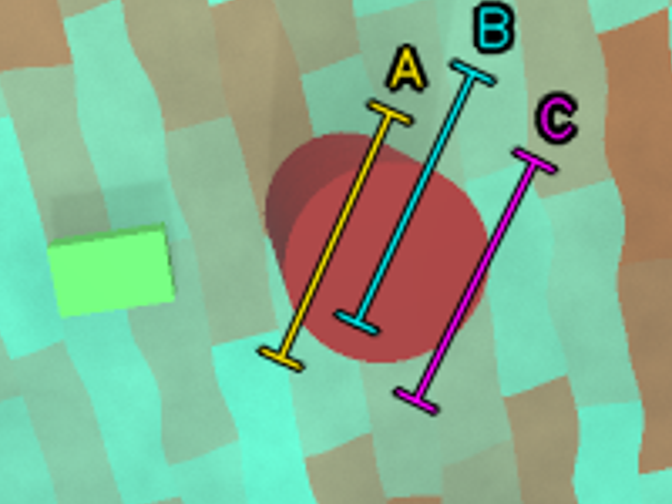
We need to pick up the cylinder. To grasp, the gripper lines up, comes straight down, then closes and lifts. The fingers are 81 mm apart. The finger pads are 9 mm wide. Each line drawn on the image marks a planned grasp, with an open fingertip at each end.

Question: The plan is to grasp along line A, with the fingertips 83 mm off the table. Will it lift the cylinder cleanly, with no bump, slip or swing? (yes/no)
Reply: yes
